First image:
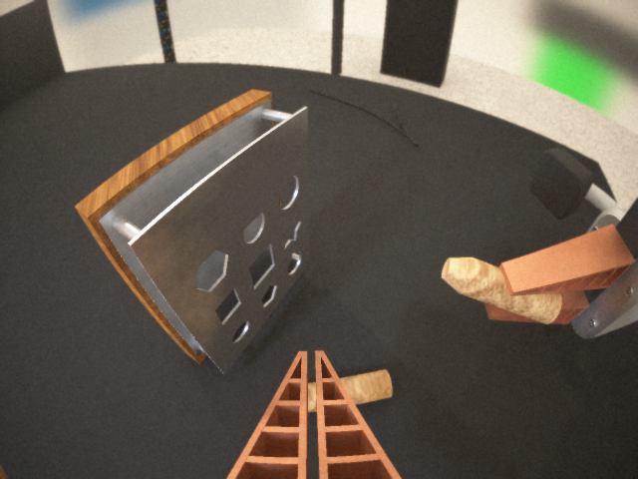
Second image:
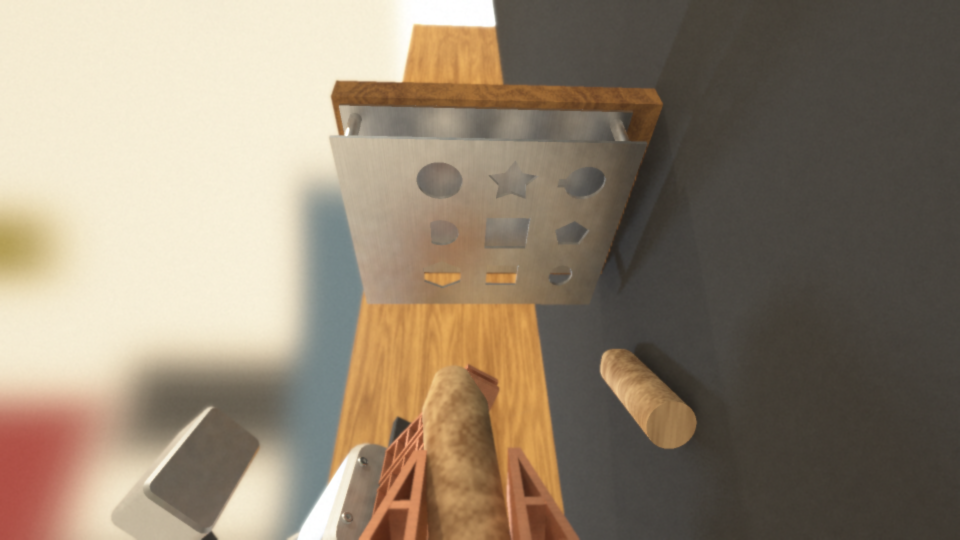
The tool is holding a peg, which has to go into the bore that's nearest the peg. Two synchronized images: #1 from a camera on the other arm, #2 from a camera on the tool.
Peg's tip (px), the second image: [451, 376]
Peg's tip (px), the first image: [445, 268]

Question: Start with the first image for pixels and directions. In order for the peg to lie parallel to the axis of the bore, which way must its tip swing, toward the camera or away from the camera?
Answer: Away

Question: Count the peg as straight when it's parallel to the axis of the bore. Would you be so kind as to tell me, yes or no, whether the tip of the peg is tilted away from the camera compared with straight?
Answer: No

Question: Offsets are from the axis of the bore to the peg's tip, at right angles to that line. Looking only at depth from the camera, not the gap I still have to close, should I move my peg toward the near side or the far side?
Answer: Toward the near side.

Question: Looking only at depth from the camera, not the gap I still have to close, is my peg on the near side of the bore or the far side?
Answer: It's on the far side.
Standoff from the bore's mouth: 83.1 mm
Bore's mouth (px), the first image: [289, 192]

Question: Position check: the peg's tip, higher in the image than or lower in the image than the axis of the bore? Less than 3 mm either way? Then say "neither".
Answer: Lower

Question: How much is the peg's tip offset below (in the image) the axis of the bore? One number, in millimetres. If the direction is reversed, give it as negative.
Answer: 5.5
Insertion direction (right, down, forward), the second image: [-0.03, -0.76, 0.65]
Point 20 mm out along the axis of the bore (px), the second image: [438, 216]
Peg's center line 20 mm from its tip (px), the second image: [459, 442]
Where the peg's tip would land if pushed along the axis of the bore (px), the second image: [453, 185]
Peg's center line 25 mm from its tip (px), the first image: [492, 285]
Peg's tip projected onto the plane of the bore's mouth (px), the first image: [287, 203]
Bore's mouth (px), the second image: [439, 181]

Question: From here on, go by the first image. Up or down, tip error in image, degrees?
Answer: Down 2.5°

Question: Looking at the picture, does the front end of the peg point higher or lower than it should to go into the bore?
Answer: lower
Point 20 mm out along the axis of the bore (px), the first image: [324, 206]
